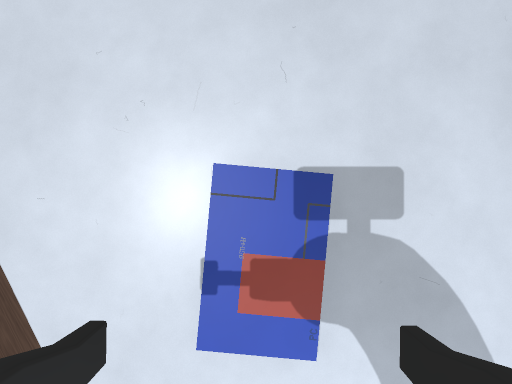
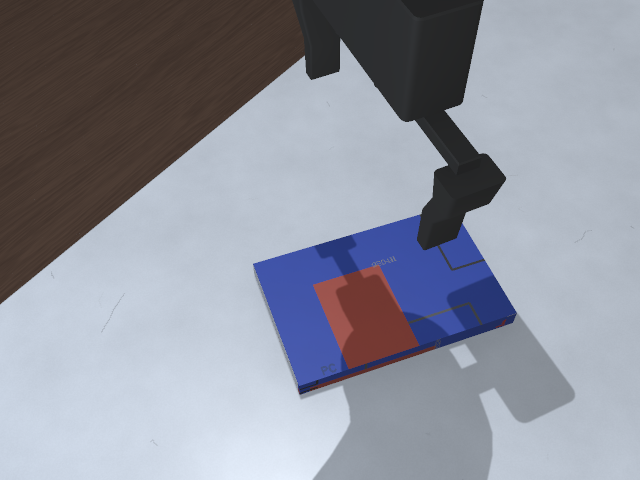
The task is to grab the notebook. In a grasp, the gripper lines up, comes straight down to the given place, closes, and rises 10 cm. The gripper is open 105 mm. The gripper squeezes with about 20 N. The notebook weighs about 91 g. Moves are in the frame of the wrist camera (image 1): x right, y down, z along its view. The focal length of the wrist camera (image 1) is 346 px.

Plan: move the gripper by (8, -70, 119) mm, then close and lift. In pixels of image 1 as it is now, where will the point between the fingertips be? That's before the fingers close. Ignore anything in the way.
(266, 170)

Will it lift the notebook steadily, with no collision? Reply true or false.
true
